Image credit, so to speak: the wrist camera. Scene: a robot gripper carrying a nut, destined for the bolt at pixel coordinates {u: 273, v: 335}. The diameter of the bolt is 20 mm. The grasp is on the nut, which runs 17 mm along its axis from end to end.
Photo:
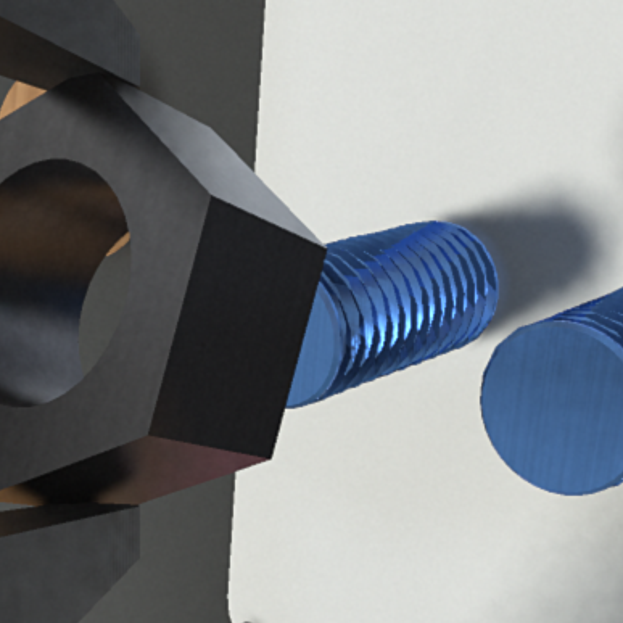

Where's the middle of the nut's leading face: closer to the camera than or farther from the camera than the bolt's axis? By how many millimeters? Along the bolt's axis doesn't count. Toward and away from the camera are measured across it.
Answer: 17.7 mm closer
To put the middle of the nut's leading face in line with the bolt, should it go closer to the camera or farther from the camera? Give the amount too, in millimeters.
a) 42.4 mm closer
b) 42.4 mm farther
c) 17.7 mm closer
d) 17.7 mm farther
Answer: d
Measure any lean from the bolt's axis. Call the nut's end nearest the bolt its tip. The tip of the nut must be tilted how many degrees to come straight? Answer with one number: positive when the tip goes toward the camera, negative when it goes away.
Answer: +7°
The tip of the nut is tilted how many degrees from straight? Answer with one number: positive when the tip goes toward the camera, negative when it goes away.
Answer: -7°
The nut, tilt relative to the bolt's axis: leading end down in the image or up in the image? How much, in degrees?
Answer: 20° down
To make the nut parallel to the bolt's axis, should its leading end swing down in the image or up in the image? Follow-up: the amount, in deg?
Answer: 20° up
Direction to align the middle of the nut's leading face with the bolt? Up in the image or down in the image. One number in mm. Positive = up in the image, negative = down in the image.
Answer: -4.6
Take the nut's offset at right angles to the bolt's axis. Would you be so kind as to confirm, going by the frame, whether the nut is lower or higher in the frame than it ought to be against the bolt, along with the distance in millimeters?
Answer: Higher, 4.6 mm
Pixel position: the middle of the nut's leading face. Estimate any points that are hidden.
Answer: (162, 322)
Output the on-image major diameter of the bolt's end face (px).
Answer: 145
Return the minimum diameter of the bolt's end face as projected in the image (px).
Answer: 113
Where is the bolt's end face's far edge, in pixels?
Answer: (220, 349)
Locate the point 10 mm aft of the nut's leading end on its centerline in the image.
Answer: (90, 299)
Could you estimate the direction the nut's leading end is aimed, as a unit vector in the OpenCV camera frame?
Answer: [0.60, 0.16, 0.78]
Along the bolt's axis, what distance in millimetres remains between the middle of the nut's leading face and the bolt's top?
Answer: 38.0 mm
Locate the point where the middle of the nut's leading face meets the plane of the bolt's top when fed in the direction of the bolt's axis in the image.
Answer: (379, 265)
